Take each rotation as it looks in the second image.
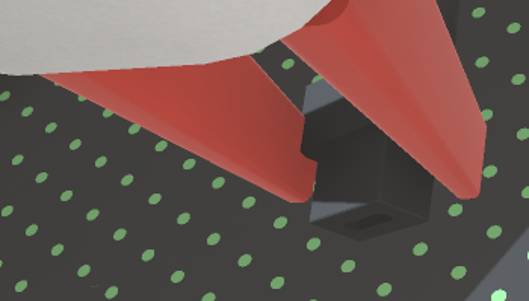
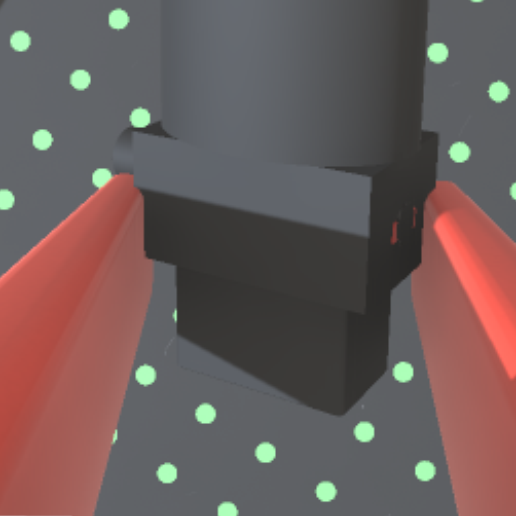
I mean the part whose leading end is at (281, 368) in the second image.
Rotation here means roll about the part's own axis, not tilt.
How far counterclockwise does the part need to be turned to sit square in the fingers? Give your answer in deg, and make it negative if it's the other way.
29
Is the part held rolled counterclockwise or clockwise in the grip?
clockwise
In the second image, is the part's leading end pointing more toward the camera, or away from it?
away
